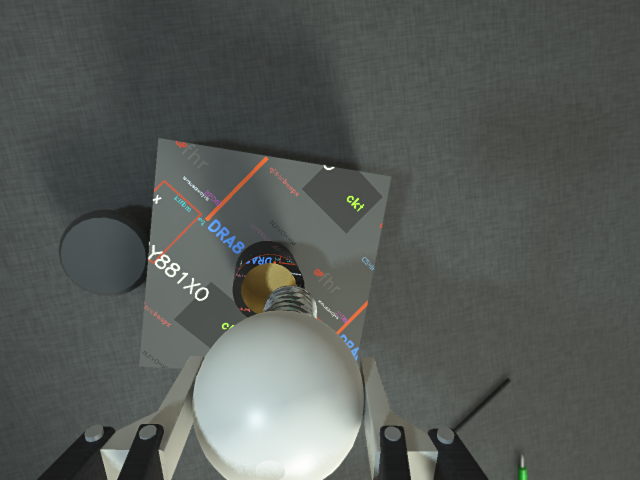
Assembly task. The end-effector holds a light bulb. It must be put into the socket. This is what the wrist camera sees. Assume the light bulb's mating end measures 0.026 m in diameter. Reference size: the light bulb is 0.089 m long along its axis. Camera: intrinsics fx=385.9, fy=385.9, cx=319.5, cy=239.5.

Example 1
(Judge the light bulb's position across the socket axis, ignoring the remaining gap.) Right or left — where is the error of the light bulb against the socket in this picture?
Right
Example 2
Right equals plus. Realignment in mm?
-8.7 mm
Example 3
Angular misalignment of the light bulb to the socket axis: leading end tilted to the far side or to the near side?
near side
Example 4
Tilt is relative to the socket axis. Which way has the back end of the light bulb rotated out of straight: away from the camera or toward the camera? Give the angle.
Away from the camera, 8°
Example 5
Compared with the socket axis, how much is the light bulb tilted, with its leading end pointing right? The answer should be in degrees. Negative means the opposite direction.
11
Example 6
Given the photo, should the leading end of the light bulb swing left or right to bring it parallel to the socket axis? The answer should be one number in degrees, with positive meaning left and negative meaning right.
11
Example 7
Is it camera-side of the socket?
No.
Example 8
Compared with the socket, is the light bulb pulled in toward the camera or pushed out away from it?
Pushed out
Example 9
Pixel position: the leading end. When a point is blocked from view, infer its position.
(291, 306)
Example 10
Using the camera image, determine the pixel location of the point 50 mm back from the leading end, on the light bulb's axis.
(282, 375)
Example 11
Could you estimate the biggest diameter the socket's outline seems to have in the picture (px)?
55 px
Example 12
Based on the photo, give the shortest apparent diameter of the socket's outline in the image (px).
52 px
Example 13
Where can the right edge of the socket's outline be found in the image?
(296, 283)
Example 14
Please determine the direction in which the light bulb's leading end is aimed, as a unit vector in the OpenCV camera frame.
[-0.01, -0.36, 0.93]
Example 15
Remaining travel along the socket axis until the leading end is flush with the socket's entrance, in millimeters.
4.1 mm
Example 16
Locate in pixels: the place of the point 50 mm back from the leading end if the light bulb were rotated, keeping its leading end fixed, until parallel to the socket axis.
(304, 355)
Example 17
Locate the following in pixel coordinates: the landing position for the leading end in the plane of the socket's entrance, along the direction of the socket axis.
(290, 304)
